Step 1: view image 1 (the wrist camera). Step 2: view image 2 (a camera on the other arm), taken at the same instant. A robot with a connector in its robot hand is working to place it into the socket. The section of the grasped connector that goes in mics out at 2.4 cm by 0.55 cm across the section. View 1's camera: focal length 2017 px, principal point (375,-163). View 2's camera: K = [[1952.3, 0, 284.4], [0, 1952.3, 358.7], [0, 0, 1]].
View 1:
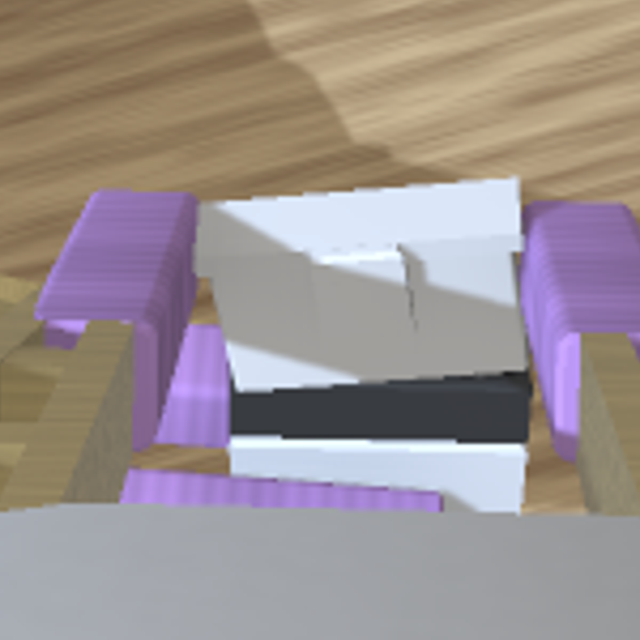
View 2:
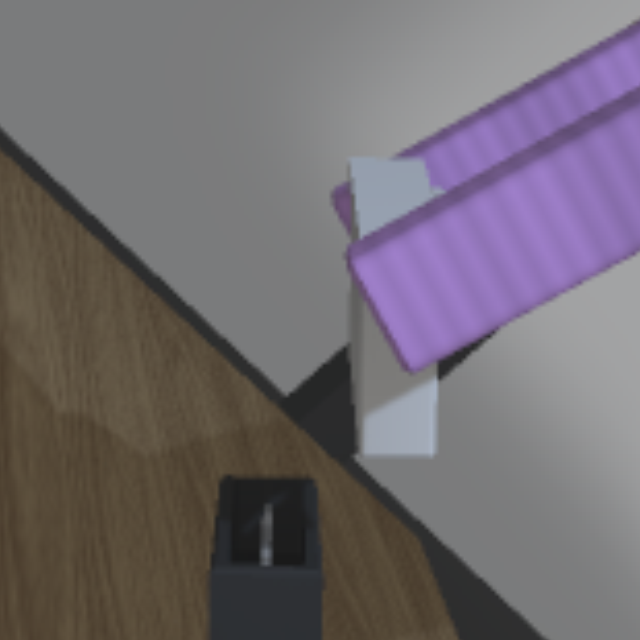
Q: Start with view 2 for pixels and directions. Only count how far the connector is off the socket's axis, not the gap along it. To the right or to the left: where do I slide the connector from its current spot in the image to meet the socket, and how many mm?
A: To the left, 9.2 mm
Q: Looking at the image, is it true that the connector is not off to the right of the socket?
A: No
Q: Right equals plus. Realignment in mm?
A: -9.2 mm
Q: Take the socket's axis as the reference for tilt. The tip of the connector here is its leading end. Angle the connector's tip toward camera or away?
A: toward
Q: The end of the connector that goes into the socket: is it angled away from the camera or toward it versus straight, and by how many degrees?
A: Away from the camera, 9°
